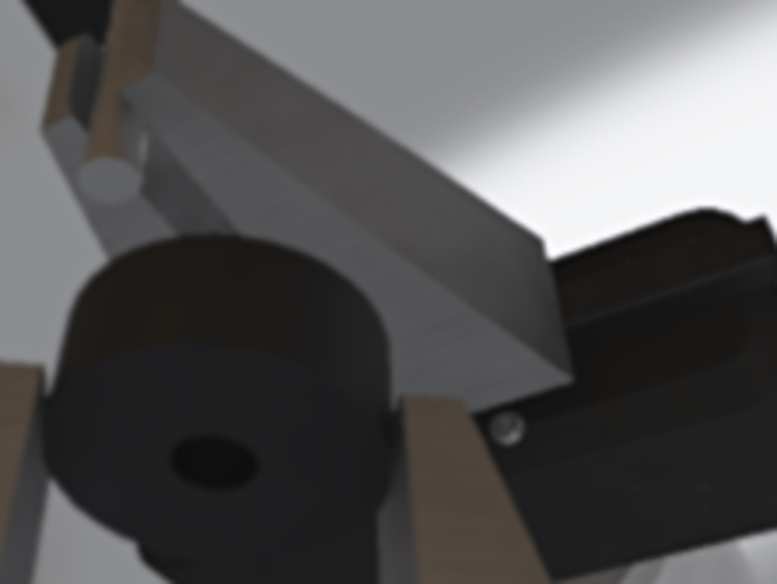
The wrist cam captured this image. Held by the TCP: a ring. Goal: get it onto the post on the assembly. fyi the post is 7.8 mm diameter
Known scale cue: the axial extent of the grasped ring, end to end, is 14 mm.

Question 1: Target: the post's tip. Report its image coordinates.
(109, 181)
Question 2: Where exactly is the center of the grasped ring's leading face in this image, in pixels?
(226, 350)
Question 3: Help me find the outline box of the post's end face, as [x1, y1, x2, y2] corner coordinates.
[78, 157, 140, 203]
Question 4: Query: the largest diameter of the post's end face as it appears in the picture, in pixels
63 px
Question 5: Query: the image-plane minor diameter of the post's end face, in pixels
45 px
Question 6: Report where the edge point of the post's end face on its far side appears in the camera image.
(107, 203)
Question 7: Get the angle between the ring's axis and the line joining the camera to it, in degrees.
48°
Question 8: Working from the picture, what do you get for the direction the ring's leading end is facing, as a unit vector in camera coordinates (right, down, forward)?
[0.13, -0.64, 0.76]
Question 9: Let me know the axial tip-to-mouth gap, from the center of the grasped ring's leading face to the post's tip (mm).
29 mm
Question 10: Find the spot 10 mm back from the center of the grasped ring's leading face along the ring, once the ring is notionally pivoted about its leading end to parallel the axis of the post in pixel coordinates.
(220, 432)
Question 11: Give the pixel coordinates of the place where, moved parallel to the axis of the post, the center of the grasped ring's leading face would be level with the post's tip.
(238, 158)
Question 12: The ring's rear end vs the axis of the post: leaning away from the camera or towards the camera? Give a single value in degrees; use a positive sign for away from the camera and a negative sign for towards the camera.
-2
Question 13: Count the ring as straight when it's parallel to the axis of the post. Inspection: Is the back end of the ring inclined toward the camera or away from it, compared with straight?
The back end is inclined 2° toward the camera.
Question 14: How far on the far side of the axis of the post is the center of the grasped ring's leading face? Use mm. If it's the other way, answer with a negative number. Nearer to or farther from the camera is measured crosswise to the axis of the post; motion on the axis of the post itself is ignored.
-6
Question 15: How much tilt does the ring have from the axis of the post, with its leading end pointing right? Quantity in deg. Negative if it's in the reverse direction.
2
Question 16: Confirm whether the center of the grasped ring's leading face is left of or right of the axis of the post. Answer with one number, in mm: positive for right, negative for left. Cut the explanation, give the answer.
15
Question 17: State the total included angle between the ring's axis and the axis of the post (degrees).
3°
